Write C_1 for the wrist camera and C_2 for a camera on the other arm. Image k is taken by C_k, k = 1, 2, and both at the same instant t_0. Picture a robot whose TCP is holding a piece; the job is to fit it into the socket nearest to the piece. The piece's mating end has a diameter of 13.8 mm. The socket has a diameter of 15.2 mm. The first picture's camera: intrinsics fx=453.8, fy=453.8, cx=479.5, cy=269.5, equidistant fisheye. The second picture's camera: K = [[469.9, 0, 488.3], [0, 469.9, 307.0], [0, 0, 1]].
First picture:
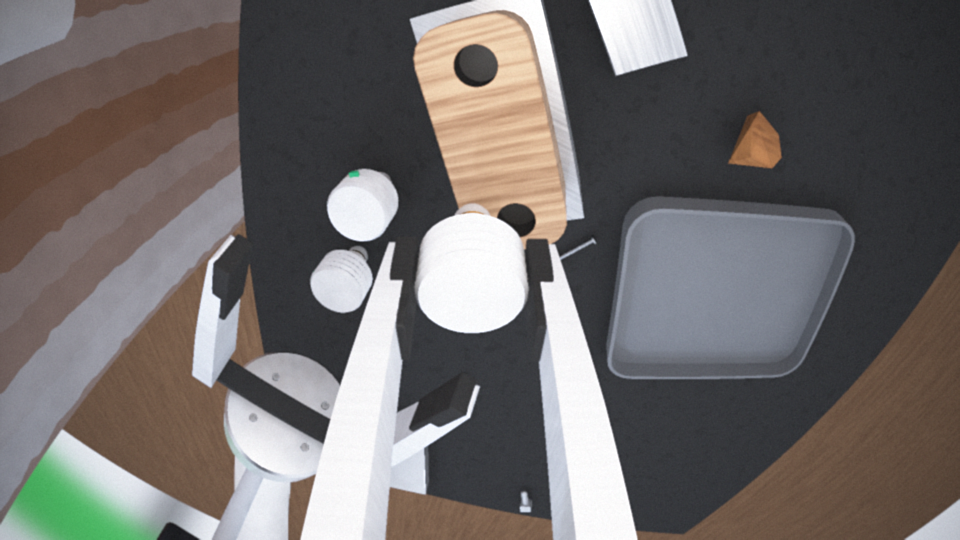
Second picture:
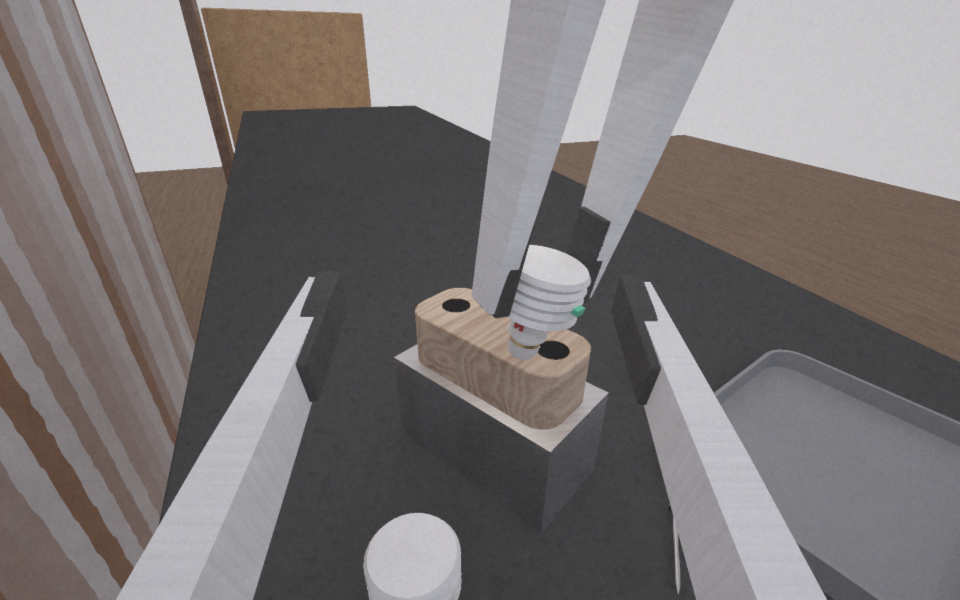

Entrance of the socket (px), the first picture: (516, 220)
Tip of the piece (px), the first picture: (472, 215)
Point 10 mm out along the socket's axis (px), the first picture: (514, 233)
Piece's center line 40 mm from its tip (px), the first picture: (471, 290)
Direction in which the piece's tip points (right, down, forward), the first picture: [0.00, -0.68, 0.74]
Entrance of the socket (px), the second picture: (553, 349)
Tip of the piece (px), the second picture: (521, 352)
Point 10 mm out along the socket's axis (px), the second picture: (554, 331)
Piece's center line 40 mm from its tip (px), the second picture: (545, 271)
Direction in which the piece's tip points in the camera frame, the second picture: [-0.21, 0.84, 0.50]
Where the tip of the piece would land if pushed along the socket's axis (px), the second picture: (520, 358)
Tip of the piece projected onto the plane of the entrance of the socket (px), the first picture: (473, 211)
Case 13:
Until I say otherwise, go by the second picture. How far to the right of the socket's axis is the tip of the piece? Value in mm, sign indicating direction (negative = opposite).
-14.0
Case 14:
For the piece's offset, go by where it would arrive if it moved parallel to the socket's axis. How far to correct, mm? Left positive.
-14.0 mm
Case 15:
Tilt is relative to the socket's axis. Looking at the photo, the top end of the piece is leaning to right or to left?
right
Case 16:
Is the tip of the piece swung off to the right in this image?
No.
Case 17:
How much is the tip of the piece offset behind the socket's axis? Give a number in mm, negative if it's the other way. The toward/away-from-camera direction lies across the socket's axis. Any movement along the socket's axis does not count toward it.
-9.0
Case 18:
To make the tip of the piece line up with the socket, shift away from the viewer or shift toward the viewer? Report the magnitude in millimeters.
Away, 9.0 mm
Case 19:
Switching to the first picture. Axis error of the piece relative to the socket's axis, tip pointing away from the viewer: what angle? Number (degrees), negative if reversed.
-5
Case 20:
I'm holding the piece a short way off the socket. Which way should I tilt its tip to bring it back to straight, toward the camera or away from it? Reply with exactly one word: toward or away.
away
